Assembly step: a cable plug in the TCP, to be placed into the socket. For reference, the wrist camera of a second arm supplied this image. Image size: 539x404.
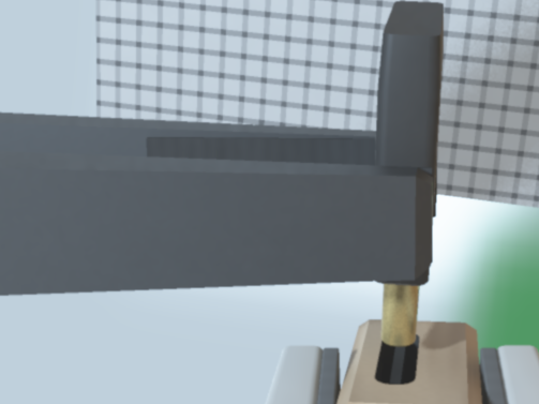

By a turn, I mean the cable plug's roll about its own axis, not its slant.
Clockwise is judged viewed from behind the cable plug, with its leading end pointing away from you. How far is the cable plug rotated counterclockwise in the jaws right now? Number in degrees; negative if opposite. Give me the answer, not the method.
0

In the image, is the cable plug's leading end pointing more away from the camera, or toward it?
away
